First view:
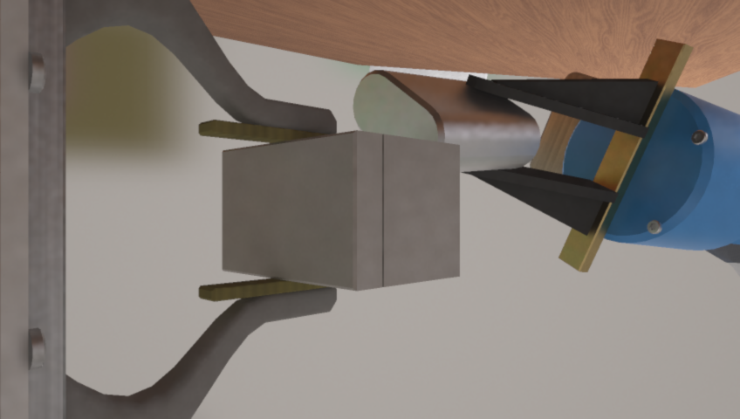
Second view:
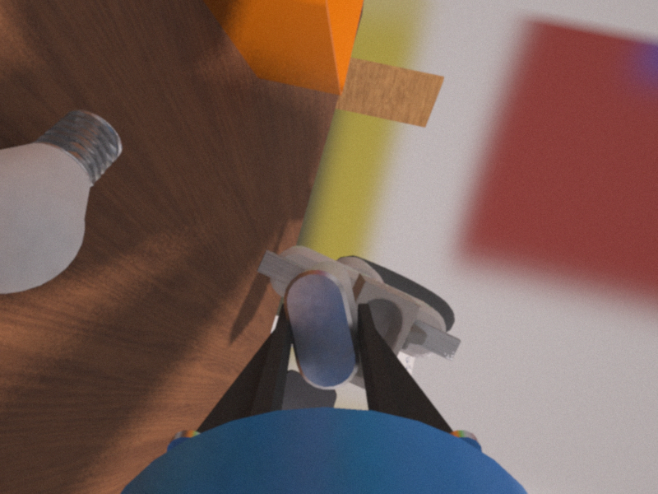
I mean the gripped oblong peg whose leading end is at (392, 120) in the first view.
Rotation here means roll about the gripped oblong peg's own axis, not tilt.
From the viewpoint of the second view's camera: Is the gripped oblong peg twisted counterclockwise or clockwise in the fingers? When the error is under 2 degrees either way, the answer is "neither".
Counterclockwise
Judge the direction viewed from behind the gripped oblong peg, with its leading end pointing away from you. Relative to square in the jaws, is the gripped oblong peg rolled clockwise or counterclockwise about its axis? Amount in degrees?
Counterclockwise, 13 degrees
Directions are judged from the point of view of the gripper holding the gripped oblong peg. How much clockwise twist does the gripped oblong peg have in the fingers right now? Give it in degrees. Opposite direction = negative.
-13
